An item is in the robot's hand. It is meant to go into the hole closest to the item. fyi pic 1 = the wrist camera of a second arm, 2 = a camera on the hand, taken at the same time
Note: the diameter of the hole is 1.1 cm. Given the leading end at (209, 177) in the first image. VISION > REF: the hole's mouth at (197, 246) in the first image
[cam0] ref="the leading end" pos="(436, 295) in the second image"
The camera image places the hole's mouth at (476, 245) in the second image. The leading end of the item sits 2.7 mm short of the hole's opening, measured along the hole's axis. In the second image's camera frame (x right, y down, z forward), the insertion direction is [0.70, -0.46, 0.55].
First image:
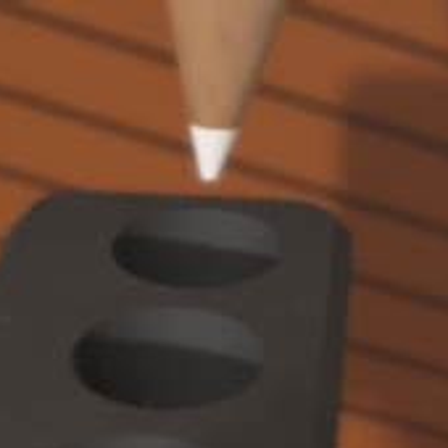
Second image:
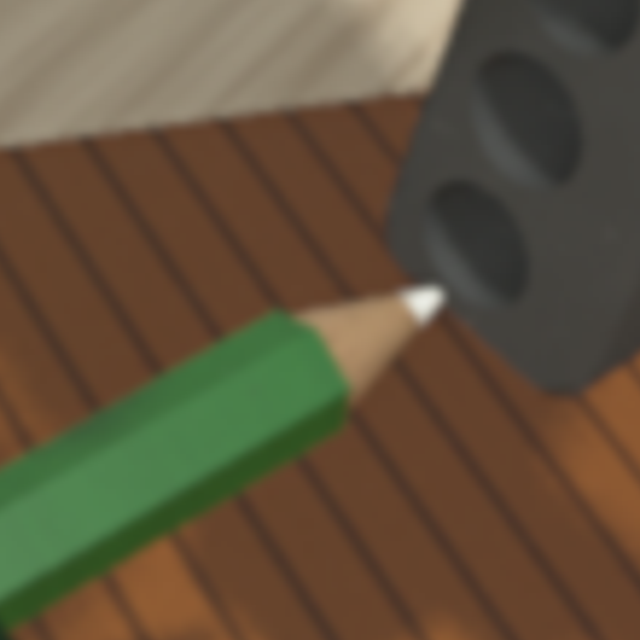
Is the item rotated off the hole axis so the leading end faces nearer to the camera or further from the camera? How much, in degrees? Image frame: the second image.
Nearer, 9 degrees

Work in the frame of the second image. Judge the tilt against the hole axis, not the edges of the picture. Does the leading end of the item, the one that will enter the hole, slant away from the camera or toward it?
toward

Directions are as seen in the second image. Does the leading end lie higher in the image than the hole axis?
No

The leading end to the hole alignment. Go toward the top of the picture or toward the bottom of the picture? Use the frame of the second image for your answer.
Up

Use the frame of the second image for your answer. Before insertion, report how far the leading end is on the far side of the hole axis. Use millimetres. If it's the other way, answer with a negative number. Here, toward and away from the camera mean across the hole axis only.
4.0
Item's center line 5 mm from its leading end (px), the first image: (217, 95)
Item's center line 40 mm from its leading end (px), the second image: (30, 534)
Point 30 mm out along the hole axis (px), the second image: (204, 404)
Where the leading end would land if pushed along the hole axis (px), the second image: (458, 281)
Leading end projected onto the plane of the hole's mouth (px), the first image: (209, 216)
